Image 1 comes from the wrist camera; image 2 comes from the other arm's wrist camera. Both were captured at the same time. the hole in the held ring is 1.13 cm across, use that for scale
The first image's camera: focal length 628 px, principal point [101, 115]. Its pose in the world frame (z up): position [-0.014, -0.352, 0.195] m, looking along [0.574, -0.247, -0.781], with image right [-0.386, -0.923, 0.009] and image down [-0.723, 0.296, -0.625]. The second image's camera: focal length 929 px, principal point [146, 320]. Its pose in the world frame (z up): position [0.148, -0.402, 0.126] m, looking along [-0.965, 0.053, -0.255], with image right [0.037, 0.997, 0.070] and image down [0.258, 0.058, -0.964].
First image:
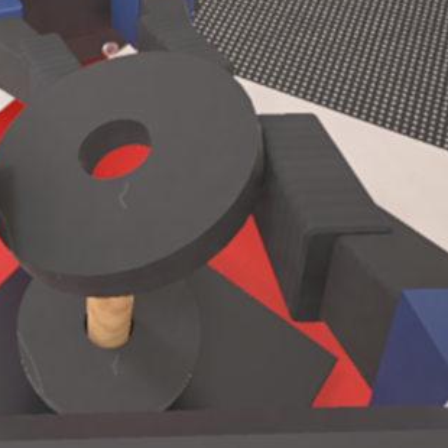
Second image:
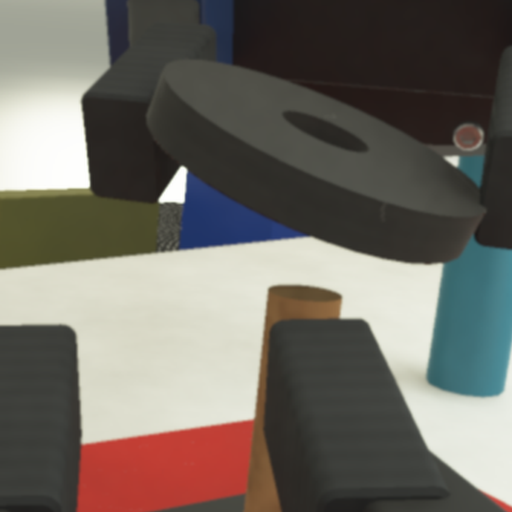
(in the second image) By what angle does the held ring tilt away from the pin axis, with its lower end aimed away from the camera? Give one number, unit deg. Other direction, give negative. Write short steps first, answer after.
If it were straight, the held ring would be seen about 85° from end-on
It's seen about 75° from end-on
Its tail end leans 85 - 75 = 10° nearer to the camera, so its lower end points further from the camera
So: 10
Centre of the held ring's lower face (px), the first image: [126, 173]
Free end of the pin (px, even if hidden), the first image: [113, 223]
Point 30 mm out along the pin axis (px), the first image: [119, 113]
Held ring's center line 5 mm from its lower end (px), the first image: [116, 152]
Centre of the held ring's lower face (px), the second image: [304, 177]
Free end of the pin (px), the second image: [305, 292]
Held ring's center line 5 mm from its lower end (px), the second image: [321, 140]
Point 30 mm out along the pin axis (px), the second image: [333, 47]
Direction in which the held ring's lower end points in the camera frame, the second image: [-0.34, 0.83, 0.45]
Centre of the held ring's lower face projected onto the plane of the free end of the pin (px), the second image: [291, 291]
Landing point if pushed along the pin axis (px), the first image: [123, 220]
